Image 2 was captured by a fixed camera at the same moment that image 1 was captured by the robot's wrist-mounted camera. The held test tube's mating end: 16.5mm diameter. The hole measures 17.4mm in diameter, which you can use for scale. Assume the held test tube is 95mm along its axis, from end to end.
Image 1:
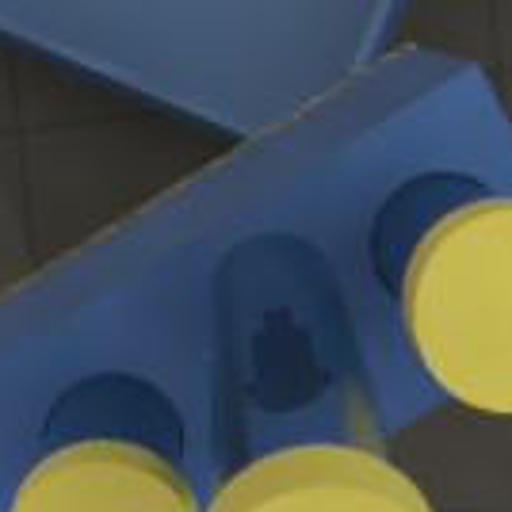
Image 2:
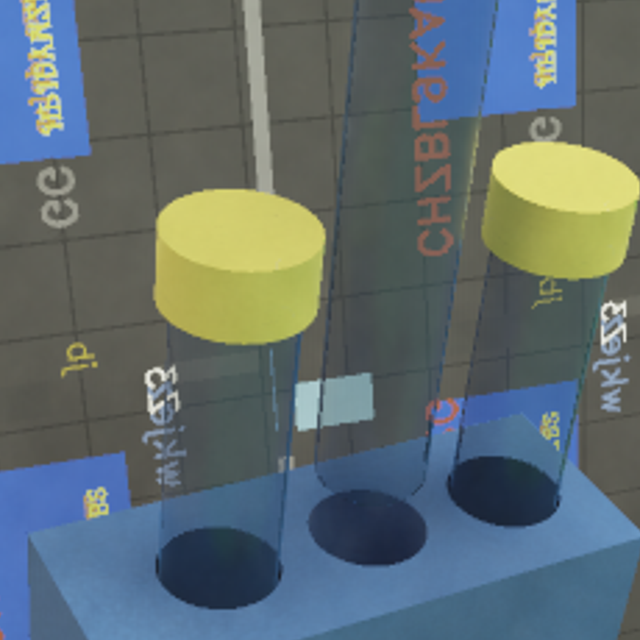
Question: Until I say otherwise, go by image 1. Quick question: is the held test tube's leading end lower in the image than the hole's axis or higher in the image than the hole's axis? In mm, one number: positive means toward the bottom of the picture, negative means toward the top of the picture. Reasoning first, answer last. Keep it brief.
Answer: Leading end at (274, 299), hole at (276, 343)
Gap along the axis ≈ 5.5 mm
Pushed straight in, it lands at (271, 292)
Its miss has a component of 50.9 px toward the top of the picture
Scale that way ≈ 8.15 px/mm
Offset = 50.9 / 8.15 = 6.2 mm
=> -6.2

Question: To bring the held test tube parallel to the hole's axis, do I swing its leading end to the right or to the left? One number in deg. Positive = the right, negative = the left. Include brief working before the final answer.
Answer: Leading end at (274, 299)
50 mm back along its center line: (295, 427)
If it were straight, that would be at (303, 379)
The difference has a component of 7.9 px to the left
At about 10.43 px/mm, that's 7.9 / 10.43 = 0.8 mm
Its back end leans asin(0.8 / 50) = 1° that way, so its leading end points to the right
=> -1

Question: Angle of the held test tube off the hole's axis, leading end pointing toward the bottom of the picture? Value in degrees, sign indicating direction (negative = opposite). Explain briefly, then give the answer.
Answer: Leading end at (274, 299)
50 mm back along its center line: (295, 427)
If it were straight, that would be at (303, 379)
The difference has a component of 48.6 px toward the bottom of the picture
At about 10.29 px/mm, that's 48.6 / 10.29 = 4.7 mm
Its back end leans asin(4.7 / 50) = 5° that way, so its leading end points toward the top of the picture
=> -5
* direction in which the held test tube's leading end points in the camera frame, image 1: [-0.08, -0.39, 0.92]
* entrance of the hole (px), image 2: (368, 527)
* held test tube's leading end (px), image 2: (369, 470)
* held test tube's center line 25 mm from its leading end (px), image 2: (386, 334)
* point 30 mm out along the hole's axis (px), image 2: (391, 353)
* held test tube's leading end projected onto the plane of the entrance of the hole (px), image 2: (365, 500)

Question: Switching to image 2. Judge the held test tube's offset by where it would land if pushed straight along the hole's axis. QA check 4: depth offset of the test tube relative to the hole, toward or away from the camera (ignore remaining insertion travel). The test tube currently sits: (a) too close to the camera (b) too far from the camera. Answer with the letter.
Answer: b

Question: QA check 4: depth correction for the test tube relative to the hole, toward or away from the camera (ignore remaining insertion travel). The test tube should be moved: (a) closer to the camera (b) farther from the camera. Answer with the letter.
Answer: a
